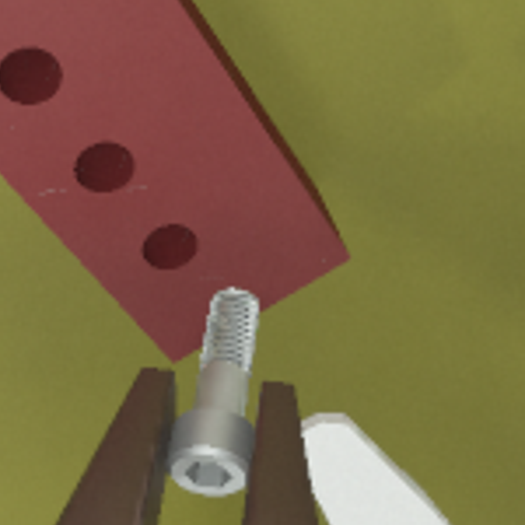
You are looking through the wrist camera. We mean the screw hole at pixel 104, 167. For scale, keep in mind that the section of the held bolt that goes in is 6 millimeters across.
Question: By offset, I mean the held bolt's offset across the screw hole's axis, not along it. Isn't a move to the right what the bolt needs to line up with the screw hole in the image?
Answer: No
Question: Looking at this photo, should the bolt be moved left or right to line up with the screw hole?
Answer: It should be moved left.
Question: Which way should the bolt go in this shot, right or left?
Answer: It should go left.
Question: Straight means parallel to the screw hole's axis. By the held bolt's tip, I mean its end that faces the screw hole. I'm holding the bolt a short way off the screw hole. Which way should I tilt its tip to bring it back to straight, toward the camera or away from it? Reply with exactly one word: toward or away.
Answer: away
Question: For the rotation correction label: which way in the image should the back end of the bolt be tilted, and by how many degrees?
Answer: Right, 22°
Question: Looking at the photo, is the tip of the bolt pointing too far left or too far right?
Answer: It's pointing too far right.
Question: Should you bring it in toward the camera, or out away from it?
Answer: In toward the camera
